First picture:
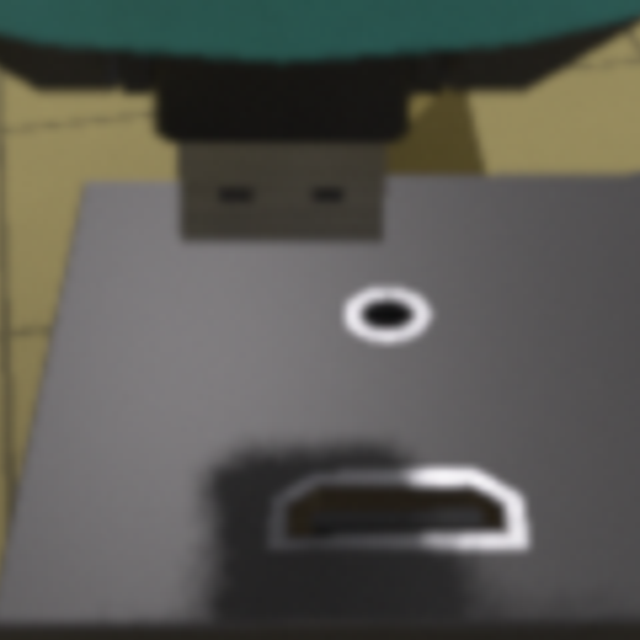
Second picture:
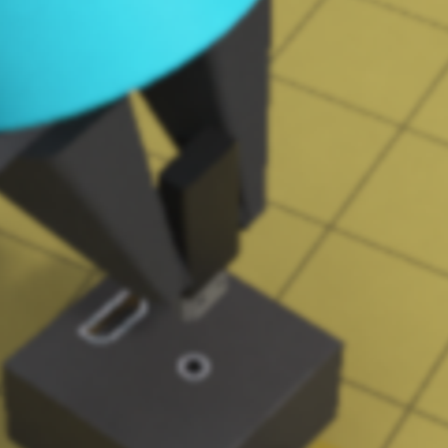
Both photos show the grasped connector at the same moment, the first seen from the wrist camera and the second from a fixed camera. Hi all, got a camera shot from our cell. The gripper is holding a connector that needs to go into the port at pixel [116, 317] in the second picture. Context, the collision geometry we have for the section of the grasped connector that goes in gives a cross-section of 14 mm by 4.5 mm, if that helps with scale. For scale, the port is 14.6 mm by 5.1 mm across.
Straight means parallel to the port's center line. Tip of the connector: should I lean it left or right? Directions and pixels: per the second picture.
Left.
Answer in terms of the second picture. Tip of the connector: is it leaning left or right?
Right.
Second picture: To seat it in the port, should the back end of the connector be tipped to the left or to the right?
right
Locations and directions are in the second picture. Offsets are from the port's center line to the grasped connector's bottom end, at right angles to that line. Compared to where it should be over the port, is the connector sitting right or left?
right
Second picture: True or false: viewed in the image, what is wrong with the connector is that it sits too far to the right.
True
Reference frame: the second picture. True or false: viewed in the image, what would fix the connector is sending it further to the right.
False
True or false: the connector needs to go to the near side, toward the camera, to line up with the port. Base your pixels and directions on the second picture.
False
